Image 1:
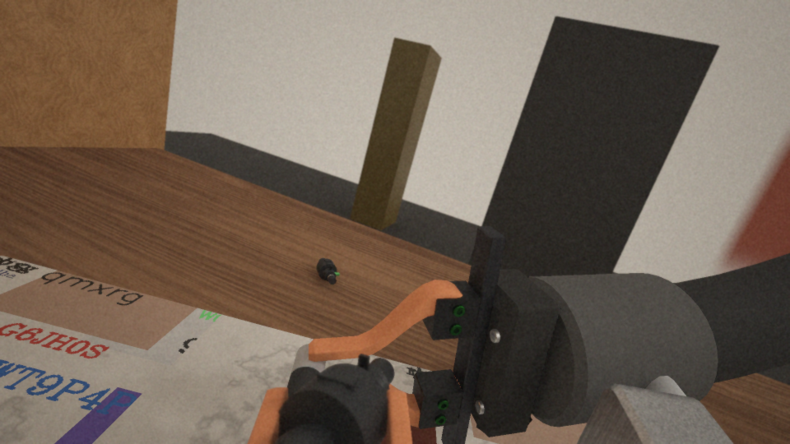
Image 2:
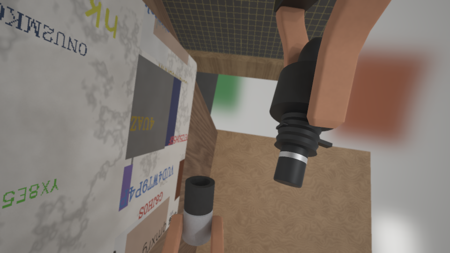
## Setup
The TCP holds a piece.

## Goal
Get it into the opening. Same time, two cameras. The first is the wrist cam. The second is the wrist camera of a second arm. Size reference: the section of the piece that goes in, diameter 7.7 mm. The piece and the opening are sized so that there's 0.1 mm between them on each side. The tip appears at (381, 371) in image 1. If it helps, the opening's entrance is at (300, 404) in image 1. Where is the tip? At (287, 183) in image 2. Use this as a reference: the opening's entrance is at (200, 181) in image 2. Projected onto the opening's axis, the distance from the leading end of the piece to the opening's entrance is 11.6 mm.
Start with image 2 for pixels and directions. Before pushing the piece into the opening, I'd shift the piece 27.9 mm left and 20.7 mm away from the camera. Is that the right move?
Not yet. Swing the piece's rear end 12° left and 27° towards the camera, pivoting on its tip. Then make that move, and guide it straight in.
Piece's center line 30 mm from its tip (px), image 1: (327, 431)
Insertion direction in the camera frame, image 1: [-0.06, -0.34, 0.94]
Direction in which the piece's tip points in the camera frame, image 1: [0.33, -0.02, 0.94]
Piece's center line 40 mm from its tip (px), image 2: (314, 64)
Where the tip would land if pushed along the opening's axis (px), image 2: (281, 222)
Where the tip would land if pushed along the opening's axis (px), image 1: (380, 344)
